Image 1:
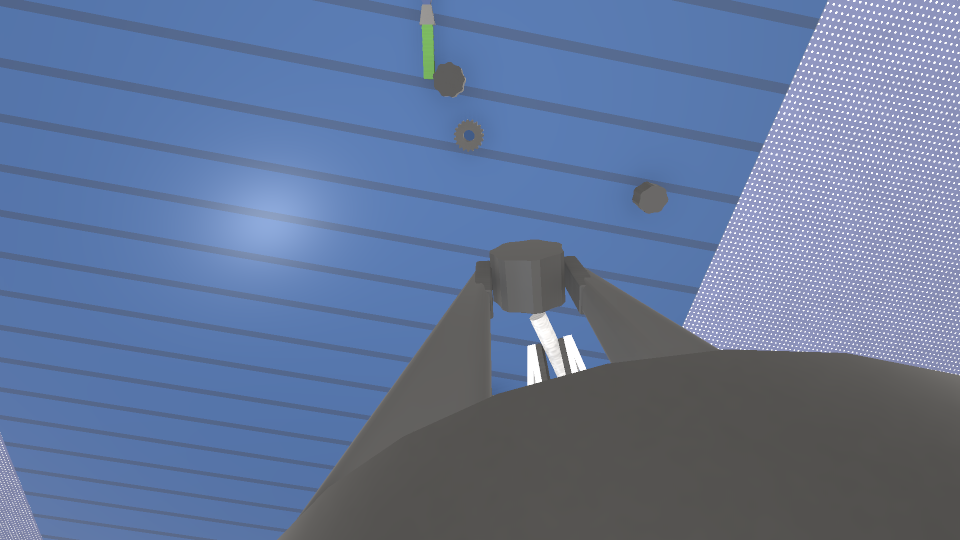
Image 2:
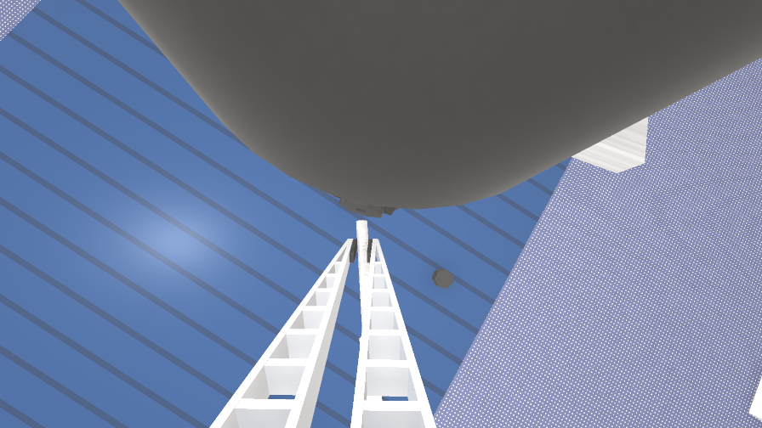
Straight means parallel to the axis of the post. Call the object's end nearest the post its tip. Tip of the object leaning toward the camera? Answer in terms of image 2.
No
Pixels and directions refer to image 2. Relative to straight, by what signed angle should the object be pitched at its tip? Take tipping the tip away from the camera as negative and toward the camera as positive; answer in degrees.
+2°
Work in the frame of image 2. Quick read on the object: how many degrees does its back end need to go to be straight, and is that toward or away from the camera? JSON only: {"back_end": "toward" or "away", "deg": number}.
{"back_end": "away", "deg": 2}
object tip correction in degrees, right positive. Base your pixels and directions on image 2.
20
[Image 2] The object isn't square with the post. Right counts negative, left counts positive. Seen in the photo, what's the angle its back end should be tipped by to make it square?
20°
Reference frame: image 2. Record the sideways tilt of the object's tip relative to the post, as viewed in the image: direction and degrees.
Left, 20°
